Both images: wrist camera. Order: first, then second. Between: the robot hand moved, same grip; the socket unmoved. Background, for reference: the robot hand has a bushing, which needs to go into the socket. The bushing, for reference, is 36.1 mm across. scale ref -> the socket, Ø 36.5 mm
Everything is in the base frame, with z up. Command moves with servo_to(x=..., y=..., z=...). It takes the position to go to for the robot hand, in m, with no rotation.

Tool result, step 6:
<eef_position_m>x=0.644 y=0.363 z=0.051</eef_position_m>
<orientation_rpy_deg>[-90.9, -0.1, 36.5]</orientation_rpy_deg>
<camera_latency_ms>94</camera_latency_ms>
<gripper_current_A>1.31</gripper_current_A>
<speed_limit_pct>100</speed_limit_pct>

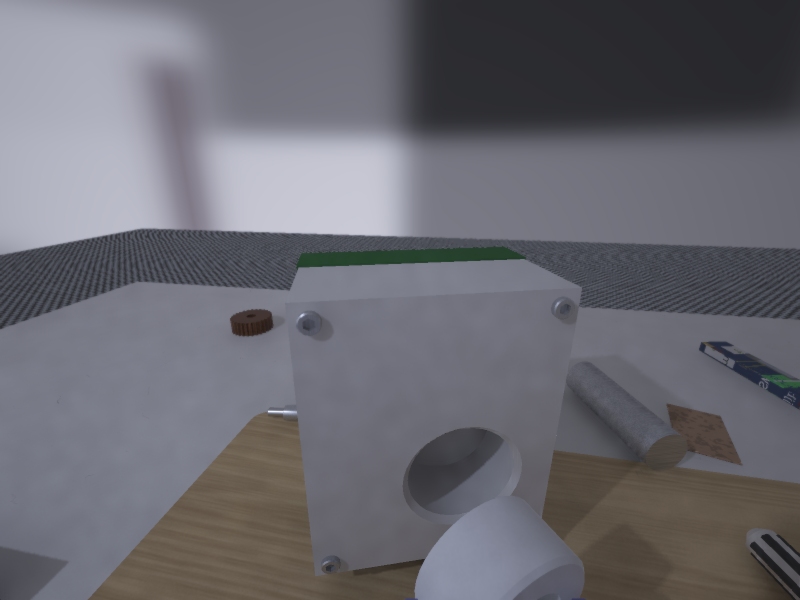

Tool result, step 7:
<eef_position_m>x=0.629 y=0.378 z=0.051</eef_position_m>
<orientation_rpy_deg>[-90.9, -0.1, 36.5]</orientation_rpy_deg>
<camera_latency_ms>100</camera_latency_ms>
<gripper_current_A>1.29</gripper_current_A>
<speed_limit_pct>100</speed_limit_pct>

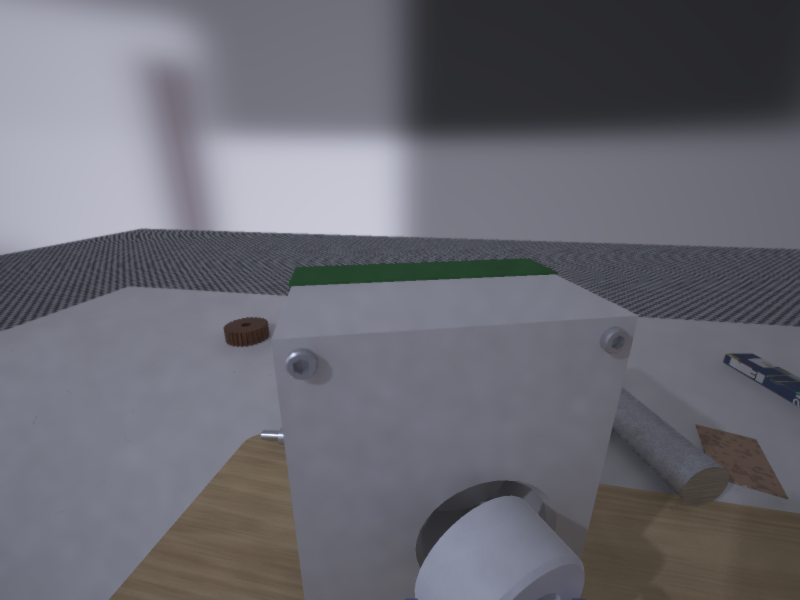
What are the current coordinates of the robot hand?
x=0.629 y=0.378 z=0.051
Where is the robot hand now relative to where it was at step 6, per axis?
x=-0.015 y=0.015 z=0.000
